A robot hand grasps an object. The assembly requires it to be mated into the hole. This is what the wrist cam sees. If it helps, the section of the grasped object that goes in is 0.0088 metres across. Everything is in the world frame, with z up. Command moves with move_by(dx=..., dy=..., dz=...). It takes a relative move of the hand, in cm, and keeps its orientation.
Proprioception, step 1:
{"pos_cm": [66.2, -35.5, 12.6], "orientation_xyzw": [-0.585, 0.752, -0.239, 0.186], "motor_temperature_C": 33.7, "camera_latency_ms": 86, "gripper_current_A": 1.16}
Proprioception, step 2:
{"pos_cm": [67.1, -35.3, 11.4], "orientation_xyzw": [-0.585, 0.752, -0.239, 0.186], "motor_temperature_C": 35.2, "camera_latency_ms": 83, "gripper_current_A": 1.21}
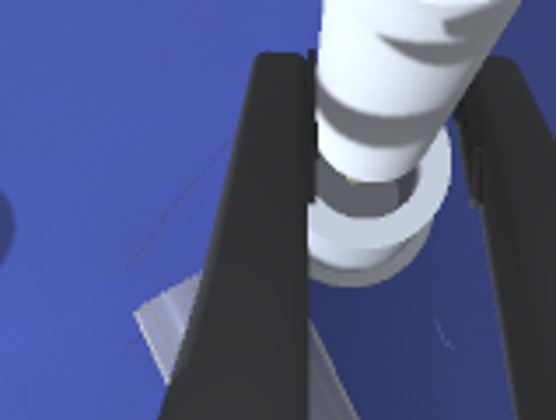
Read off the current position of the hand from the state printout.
[67.1, -35.3, 11.4]

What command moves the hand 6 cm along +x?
move_by(dx=6.0, dy=0.0, dz=0.0)

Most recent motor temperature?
35.2 C
